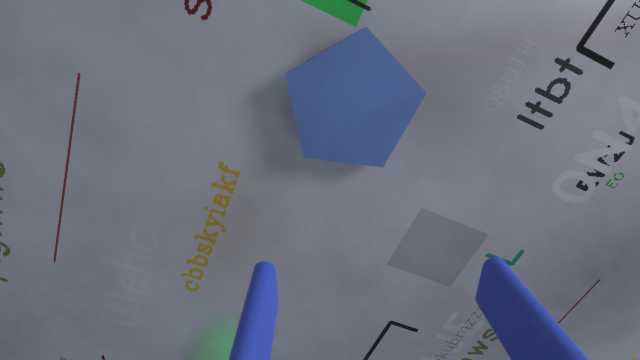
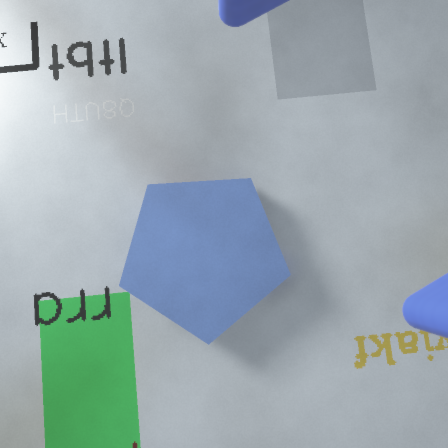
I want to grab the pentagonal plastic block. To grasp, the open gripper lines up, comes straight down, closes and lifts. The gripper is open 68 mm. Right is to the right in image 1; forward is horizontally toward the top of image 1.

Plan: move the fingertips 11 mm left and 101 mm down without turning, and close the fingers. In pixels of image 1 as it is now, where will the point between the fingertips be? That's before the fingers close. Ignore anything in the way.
[332, 171]

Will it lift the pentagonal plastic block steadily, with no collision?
No

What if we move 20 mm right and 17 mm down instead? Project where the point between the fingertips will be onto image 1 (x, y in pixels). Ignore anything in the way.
[421, 251]
